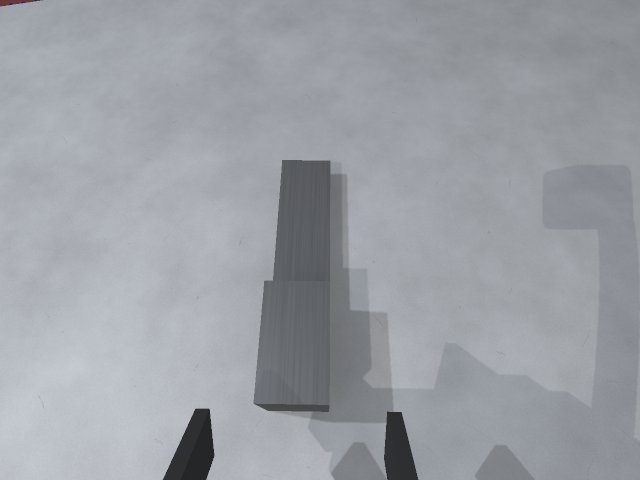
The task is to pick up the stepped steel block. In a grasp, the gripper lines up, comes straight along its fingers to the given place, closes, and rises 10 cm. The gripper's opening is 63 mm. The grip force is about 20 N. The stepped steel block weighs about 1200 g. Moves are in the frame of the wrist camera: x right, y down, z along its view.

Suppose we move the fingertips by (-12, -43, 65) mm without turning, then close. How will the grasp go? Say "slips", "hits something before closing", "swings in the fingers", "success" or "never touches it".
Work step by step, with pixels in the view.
Open fingertips: (224, 291) and (342, 292)
Their height above the table: 38 mm
Way in: clear.
The fingers overlap it by 23 mm from their tips.
Width at the pads: 34 mm
Once gripped, the pads press on it head-on.
Weight: about 1200 g
Center of mass: (300, 295)
The pads can hold that.
Answer: success

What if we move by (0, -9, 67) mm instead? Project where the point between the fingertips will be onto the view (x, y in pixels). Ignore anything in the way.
(305, 353)

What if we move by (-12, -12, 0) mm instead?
(266, 399)
